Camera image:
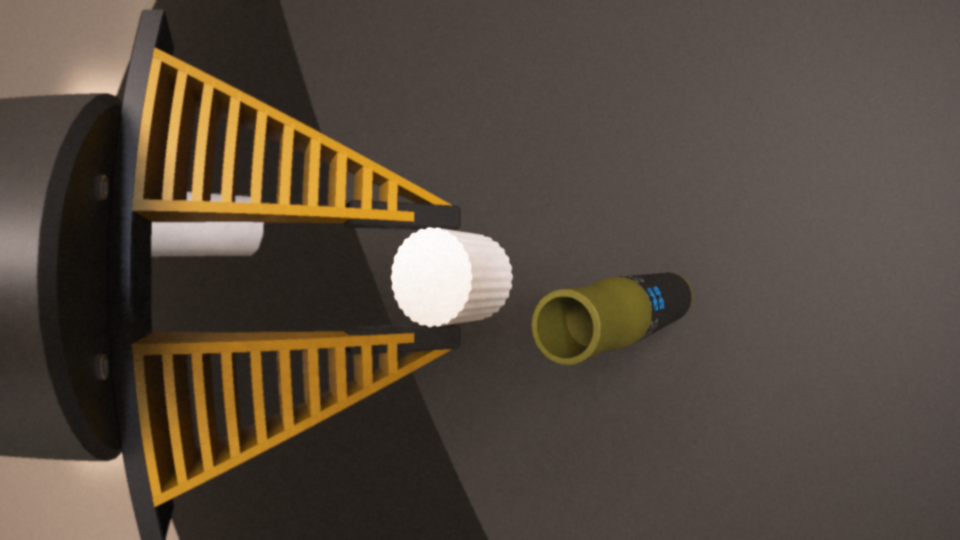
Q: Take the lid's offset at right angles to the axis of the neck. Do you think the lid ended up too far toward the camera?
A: No

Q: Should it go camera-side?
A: Yes.

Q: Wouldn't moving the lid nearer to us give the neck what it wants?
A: Yes

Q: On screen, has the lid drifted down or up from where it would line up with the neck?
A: Up

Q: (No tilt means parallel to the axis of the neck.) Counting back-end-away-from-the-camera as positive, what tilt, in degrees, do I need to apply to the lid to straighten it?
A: 5.4 degrees
